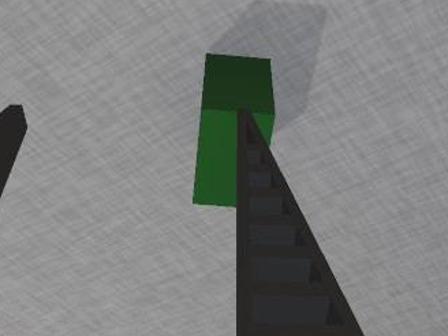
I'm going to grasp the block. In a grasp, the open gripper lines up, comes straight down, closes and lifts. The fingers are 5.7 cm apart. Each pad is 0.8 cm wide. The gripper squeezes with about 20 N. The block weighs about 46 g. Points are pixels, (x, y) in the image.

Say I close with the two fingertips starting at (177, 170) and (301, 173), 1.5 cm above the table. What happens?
It's held firmly, and lifts cleanly.
